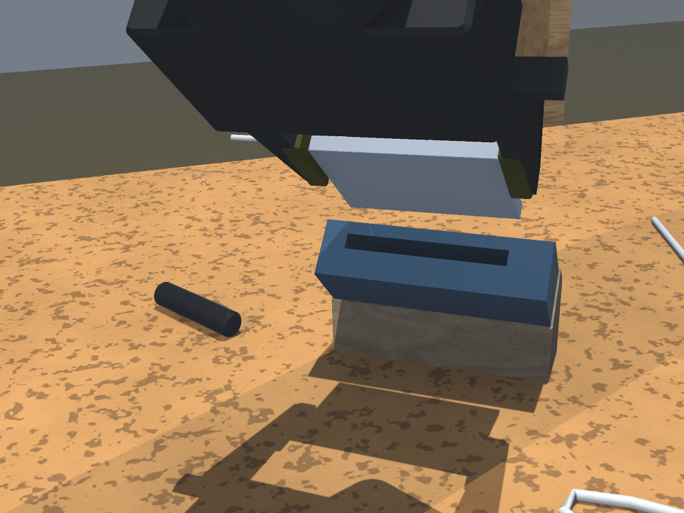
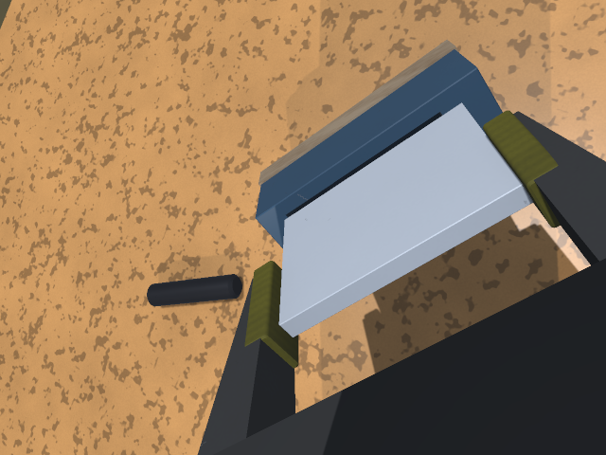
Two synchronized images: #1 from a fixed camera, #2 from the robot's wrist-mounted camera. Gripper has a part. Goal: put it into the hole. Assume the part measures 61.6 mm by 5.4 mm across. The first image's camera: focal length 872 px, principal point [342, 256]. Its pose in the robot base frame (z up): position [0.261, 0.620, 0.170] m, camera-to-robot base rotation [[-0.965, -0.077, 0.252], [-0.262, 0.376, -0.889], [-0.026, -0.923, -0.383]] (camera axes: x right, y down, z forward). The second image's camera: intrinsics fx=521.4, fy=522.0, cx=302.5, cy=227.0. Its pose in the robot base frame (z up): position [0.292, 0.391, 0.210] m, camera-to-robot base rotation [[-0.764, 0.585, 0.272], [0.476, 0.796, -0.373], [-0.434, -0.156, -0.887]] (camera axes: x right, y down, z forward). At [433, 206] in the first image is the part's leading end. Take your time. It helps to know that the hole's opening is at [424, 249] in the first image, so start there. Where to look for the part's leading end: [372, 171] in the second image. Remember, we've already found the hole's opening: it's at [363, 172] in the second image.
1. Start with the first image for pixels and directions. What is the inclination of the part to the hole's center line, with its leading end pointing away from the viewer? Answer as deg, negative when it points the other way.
1
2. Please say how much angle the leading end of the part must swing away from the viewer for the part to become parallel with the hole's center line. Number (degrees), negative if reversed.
-1
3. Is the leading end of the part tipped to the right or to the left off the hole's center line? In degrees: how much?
3 degrees right
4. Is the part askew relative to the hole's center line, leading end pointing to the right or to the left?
Right
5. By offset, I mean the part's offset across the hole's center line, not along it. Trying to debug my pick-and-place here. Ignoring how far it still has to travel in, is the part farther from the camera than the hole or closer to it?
Farther
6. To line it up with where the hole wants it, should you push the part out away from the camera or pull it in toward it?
Pull in
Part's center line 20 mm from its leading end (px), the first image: [421, 183]
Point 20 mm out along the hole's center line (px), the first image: [414, 227]
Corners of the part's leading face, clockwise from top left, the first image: [353, 194], [522, 205], [520, 219], [350, 207]
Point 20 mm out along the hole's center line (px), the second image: [370, 199]
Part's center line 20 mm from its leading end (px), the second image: [380, 206]
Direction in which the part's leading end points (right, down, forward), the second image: [0.00, -0.54, 0.84]
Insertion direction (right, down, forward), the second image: [0.01, -0.49, 0.87]
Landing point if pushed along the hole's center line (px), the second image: [365, 144]
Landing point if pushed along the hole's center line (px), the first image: [443, 231]
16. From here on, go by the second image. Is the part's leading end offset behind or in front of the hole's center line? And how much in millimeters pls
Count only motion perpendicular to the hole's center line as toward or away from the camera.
9.6 mm in front
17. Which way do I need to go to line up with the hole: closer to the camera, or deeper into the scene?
Deeper into the scene.
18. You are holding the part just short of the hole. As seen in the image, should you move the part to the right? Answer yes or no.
No
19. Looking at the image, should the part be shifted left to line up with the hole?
Yes
